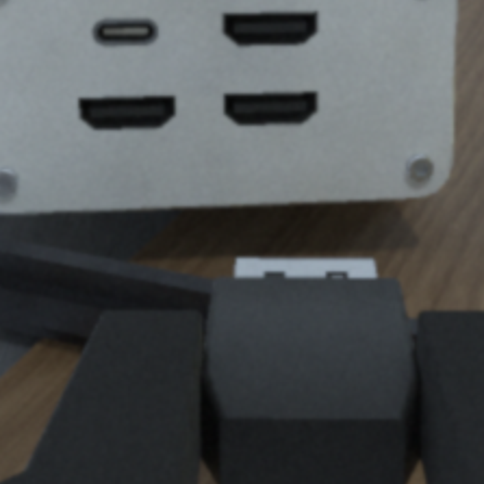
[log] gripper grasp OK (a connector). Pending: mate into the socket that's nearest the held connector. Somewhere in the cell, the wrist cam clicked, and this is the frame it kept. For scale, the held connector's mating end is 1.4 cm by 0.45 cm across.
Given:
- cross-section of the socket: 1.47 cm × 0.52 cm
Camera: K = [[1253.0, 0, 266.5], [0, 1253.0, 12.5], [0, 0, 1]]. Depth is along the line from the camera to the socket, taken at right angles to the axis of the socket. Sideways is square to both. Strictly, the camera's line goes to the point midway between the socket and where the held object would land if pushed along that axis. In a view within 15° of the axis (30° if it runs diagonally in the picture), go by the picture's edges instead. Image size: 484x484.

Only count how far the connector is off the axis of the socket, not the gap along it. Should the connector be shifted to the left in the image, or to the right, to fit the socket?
It should be shifted to the right.
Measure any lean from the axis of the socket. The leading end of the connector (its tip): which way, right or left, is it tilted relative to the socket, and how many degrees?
Right, 7°
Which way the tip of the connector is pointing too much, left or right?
It points too much to the right.
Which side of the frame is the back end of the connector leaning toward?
Left
